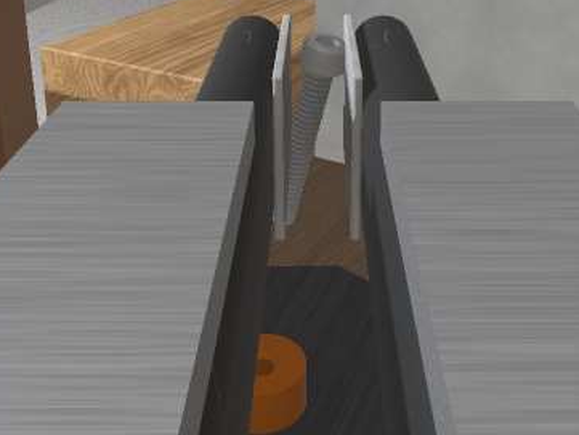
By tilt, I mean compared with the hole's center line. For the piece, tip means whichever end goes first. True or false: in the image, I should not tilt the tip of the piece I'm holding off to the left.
True

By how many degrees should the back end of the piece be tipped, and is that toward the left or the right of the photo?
13°, toward the left.

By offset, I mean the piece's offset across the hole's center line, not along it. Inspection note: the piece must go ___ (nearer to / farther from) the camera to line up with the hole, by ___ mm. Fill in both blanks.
Farther from, 6 mm

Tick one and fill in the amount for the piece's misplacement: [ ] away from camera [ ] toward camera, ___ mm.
Toward camera, 6 mm

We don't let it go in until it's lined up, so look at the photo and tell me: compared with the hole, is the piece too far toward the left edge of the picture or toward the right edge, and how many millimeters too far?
Toward the right edge, 4 mm

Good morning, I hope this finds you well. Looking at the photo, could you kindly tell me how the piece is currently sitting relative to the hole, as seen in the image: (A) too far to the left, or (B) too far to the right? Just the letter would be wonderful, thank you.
B

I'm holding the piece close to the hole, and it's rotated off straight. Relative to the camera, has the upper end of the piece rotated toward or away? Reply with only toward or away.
toward

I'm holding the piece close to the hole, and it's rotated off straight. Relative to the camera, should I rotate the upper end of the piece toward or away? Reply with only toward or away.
away
